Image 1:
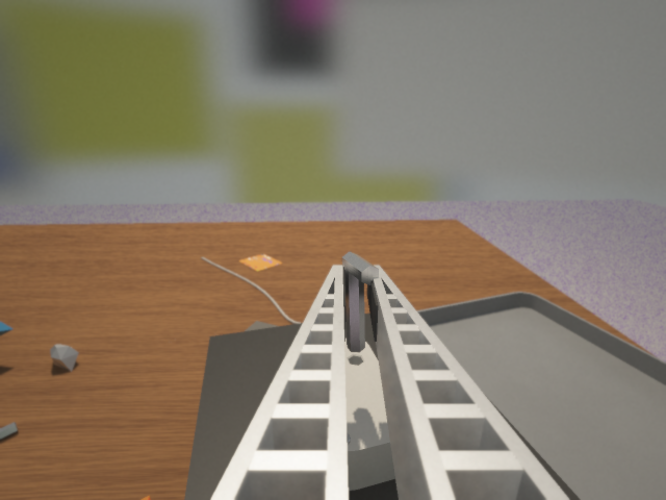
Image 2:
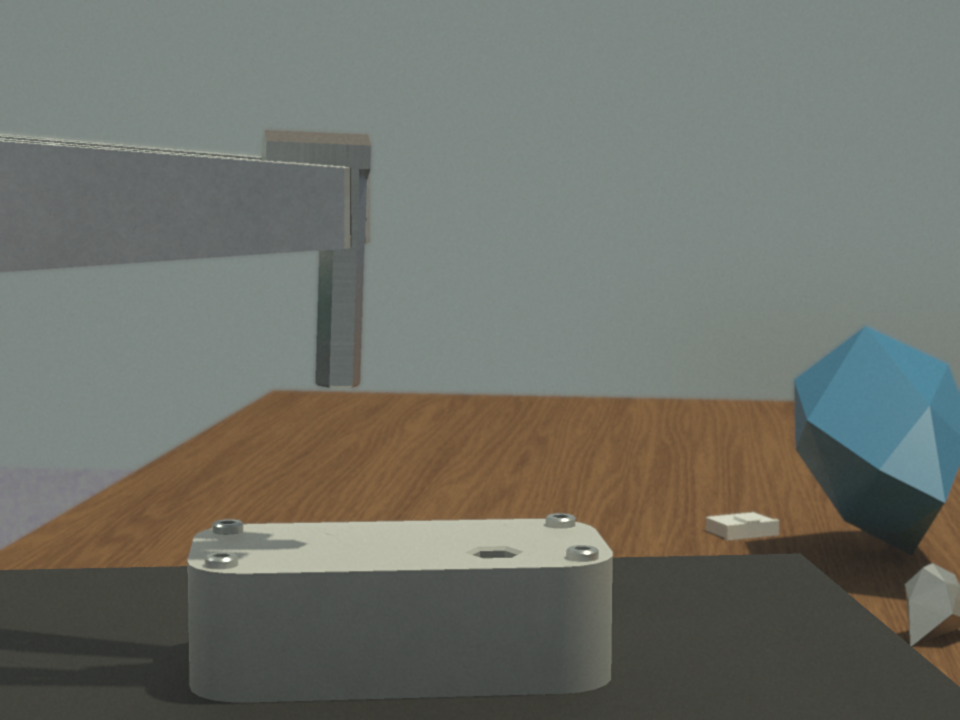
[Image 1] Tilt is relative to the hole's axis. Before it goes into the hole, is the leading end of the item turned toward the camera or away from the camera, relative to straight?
toward

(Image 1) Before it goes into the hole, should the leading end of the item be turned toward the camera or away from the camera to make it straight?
away

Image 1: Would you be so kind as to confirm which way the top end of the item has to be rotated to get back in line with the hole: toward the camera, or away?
Toward

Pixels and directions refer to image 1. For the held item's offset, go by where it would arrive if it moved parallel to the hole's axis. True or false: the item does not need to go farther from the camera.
False

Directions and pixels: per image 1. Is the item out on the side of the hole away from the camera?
No

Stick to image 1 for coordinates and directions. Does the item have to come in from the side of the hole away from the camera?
No

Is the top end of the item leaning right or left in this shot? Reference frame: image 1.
Left.

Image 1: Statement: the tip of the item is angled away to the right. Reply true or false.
true

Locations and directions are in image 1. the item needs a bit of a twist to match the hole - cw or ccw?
cw
